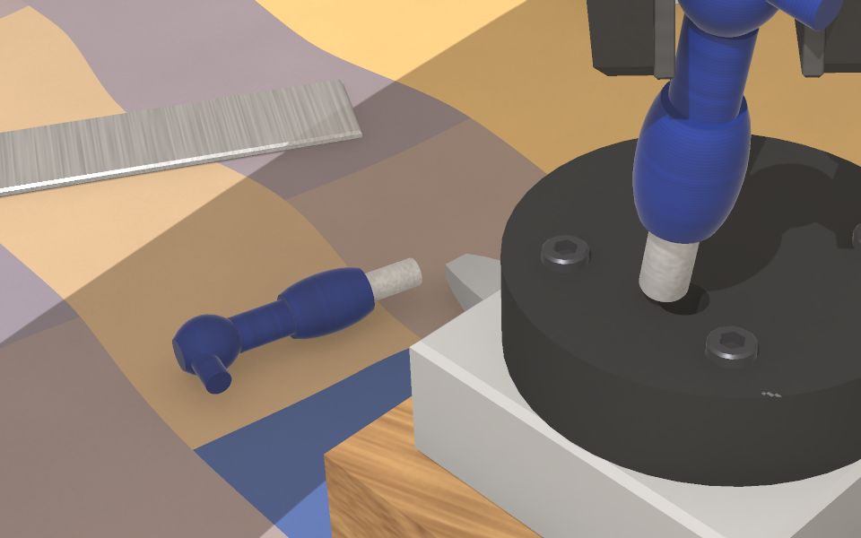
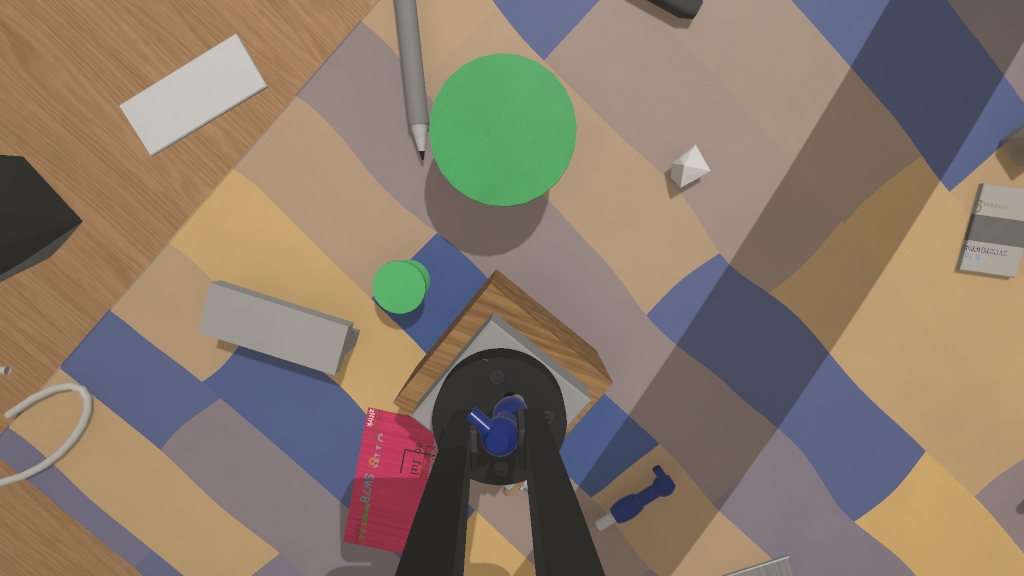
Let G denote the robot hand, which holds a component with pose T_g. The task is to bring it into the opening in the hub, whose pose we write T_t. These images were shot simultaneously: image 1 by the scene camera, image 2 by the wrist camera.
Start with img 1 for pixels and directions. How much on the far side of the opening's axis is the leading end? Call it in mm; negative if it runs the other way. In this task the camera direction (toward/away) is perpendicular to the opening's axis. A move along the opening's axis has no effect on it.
0.0
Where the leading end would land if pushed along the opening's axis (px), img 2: [516, 400]
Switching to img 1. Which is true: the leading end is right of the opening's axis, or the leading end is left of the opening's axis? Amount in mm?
2.4 mm left
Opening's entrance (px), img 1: [683, 298]
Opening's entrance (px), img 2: [510, 399]
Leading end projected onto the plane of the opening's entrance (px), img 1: [662, 297]
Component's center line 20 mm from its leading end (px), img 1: [691, 157]
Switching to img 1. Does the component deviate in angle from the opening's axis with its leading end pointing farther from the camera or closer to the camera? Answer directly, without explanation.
Farther
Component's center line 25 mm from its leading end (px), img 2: [508, 418]
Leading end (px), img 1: [663, 284]
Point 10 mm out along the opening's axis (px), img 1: [687, 229]
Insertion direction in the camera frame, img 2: [0.02, -0.16, 0.99]
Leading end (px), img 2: [516, 401]
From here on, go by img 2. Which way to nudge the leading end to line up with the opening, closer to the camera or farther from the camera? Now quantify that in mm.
0.0 mm
